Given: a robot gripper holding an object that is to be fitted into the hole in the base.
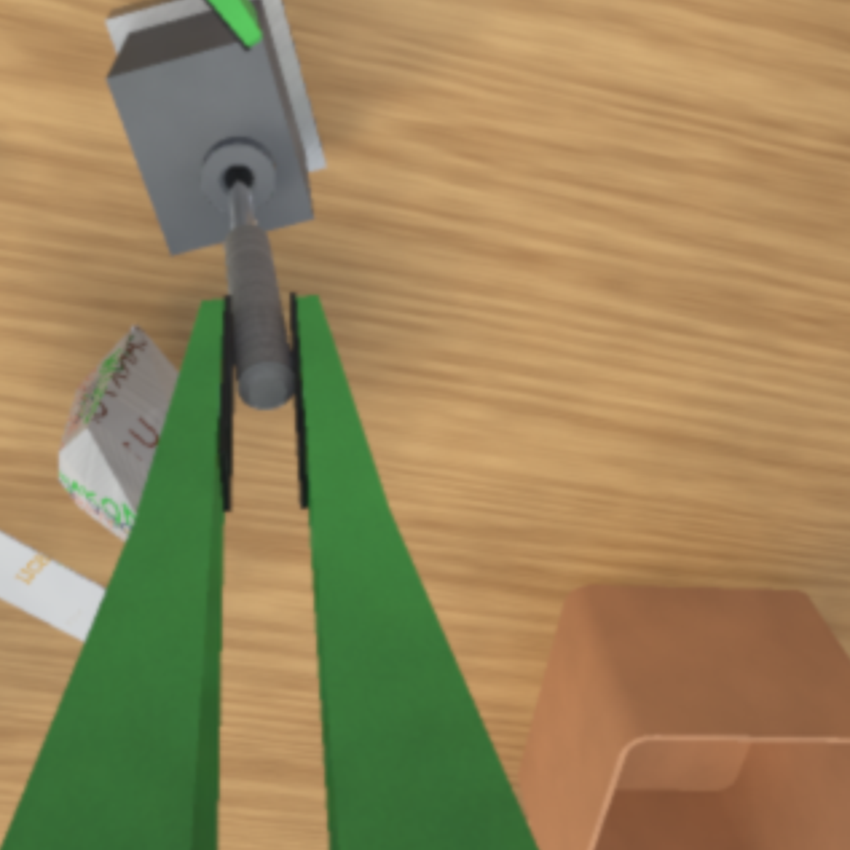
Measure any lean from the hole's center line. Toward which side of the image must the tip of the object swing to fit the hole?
Right

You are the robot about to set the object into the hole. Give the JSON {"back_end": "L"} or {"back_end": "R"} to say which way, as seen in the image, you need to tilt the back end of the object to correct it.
{"back_end": "L"}

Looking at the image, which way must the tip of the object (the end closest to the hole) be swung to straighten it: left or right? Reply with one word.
right

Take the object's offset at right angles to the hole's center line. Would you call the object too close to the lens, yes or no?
Yes

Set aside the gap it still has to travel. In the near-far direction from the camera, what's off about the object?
It's too near the camera.
